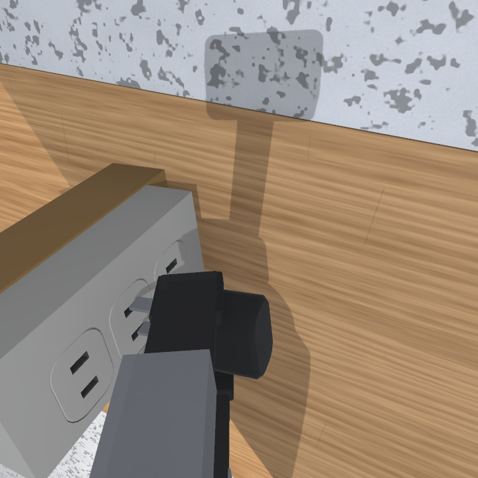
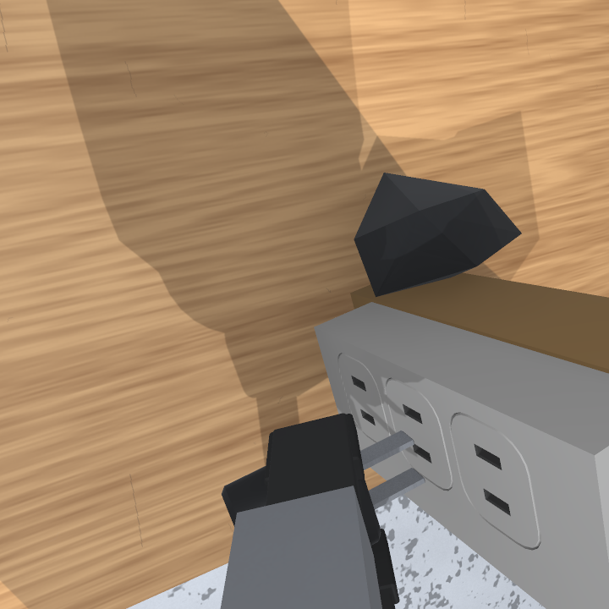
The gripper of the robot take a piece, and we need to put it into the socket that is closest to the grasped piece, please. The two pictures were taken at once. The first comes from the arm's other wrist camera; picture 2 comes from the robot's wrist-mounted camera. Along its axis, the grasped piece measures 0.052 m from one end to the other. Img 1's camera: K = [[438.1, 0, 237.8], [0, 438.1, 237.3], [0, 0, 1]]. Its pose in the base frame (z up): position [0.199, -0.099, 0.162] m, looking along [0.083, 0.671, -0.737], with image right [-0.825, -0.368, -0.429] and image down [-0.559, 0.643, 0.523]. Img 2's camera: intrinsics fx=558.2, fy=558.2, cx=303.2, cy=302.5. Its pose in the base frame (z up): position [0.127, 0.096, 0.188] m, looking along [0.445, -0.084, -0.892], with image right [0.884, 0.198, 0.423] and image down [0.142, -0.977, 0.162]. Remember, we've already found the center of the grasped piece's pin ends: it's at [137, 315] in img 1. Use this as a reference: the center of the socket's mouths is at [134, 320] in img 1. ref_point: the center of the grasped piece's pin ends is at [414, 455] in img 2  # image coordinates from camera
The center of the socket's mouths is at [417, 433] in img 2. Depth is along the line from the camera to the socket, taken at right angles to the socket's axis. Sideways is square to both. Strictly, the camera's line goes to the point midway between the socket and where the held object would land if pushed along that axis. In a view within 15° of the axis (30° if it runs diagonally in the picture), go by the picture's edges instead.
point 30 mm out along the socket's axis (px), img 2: [325, 484]
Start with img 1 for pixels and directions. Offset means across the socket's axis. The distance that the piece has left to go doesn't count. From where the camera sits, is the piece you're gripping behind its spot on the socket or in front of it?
In front
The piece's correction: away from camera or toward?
Away from the camera.
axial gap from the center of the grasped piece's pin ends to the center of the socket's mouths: 0.34 cm
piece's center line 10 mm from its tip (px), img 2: [383, 471]
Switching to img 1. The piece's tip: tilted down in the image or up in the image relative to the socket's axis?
down
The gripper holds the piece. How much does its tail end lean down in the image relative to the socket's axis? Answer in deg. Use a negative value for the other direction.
-6
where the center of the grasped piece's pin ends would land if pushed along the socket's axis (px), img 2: [423, 450]
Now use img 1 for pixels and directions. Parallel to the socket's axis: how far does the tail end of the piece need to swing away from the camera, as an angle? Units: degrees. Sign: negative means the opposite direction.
-2
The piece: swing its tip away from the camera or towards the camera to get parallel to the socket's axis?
away
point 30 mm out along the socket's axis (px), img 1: [200, 339]
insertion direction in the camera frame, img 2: [0.87, -0.36, 0.35]
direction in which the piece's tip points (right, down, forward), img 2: [0.89, -0.37, 0.25]
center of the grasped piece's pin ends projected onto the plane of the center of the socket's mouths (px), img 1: [130, 313]
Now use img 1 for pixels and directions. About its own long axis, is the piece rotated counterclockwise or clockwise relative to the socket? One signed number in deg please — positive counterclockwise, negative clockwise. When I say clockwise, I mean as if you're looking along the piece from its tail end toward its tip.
0
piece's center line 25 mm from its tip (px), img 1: [195, 325]
